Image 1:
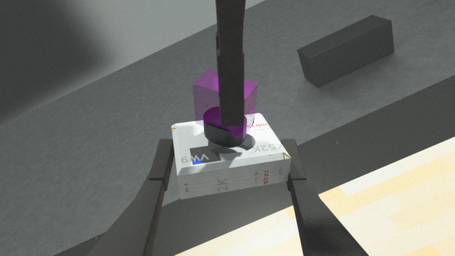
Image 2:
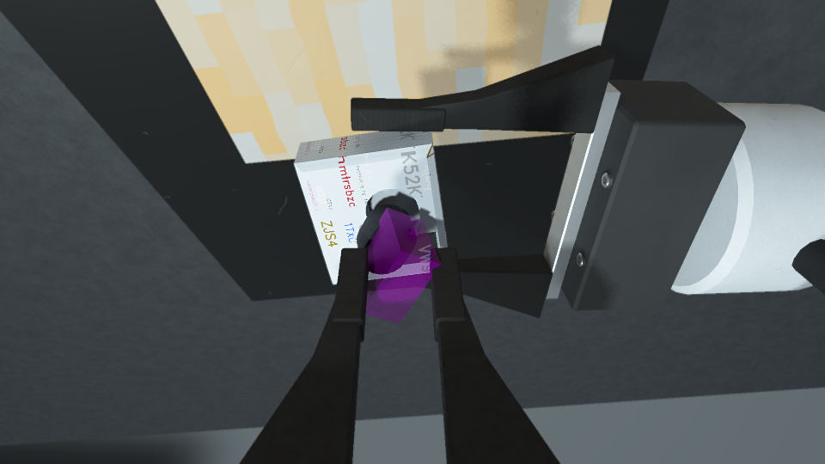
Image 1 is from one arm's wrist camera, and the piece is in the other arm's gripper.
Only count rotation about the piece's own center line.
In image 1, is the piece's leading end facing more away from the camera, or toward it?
Away
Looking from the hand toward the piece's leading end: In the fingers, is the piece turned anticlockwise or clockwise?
Clockwise
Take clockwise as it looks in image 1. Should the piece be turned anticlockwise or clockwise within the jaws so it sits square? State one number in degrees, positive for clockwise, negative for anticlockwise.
-29
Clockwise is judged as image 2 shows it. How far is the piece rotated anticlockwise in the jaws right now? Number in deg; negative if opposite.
-29
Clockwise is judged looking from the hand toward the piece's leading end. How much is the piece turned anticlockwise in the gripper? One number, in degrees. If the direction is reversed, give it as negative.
-29
